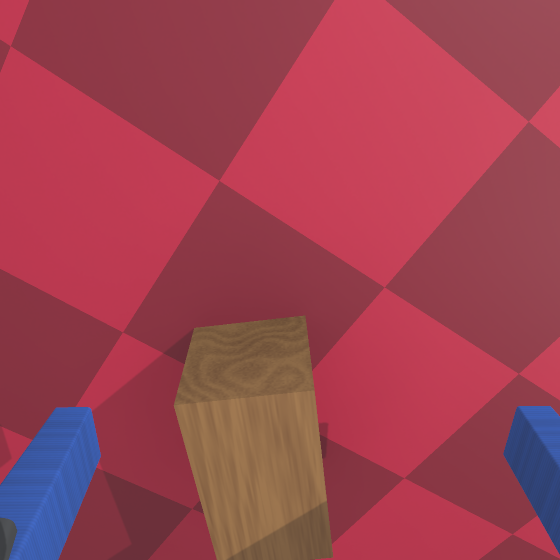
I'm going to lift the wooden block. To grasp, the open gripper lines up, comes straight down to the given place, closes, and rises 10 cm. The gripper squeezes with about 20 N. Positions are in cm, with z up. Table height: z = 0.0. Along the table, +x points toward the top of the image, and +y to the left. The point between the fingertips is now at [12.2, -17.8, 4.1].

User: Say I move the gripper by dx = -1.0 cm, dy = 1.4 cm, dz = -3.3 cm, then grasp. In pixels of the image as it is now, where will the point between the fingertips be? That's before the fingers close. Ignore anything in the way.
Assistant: [247, 376]

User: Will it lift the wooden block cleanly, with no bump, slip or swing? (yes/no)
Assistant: yes

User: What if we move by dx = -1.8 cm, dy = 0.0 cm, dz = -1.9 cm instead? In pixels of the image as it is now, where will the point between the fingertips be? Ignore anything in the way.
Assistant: [298, 432]

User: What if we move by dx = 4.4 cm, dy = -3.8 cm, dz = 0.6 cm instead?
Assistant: [538, 258]

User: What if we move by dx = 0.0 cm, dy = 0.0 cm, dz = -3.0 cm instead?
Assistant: [297, 353]

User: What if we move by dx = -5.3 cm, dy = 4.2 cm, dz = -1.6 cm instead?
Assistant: [155, 532]

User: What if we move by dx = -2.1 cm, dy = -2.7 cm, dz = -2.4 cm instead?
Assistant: [392, 426]
